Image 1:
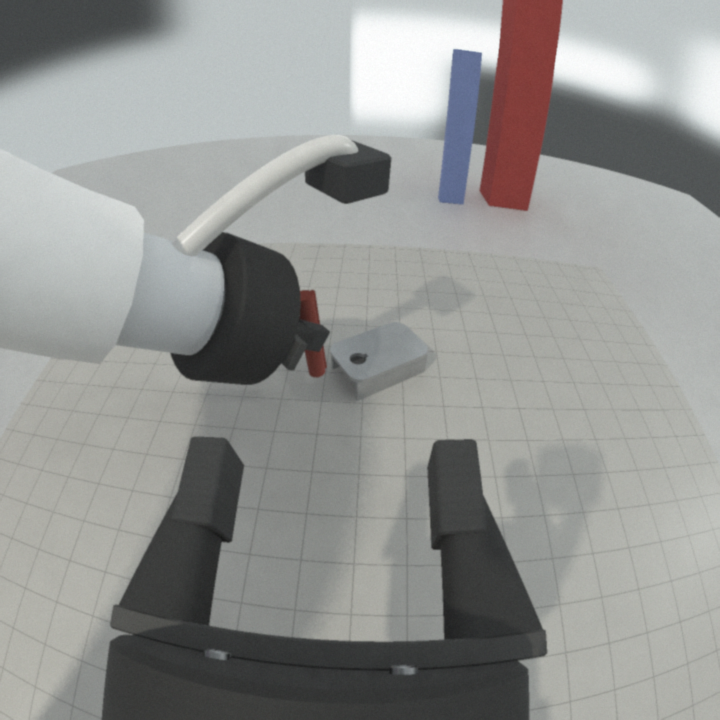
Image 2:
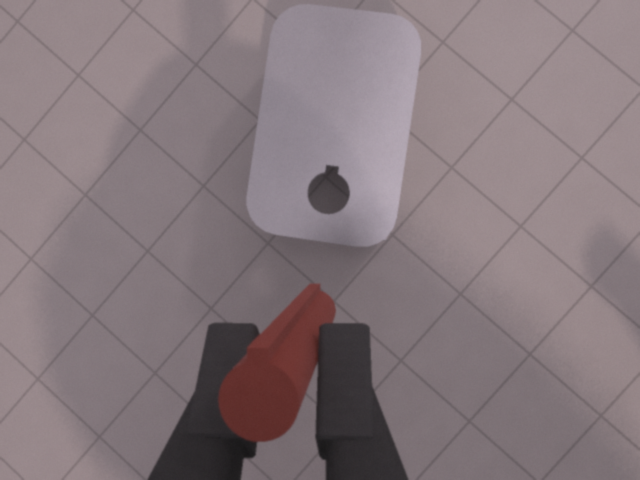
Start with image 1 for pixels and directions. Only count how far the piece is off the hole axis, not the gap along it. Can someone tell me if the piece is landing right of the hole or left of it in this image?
It's landing left of it.

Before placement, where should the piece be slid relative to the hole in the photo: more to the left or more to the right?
It should be slid more to the right.

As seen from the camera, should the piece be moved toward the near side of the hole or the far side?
far

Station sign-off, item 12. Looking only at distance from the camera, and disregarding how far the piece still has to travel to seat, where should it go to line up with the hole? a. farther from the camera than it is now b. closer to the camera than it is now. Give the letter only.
a

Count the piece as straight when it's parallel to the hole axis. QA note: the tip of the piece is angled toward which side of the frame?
Right

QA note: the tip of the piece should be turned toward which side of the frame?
Left

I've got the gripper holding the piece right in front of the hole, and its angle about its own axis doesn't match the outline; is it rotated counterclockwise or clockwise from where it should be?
It's rotated 9° counterclockwise from where it should be.
